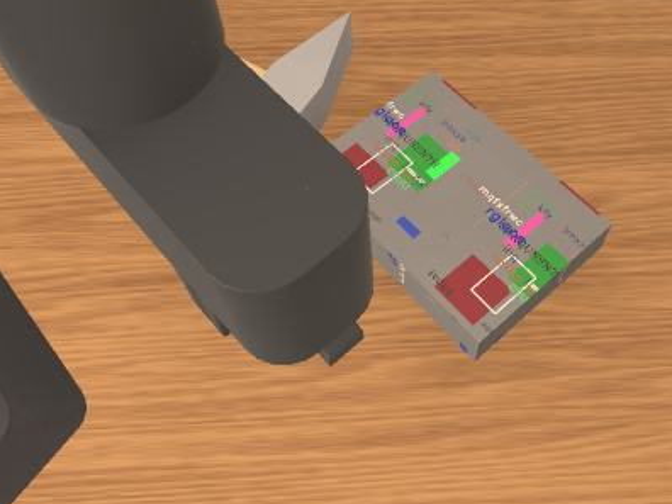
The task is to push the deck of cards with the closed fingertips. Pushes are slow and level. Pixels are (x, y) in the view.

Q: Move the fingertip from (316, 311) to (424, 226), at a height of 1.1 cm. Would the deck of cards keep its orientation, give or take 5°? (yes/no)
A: yes
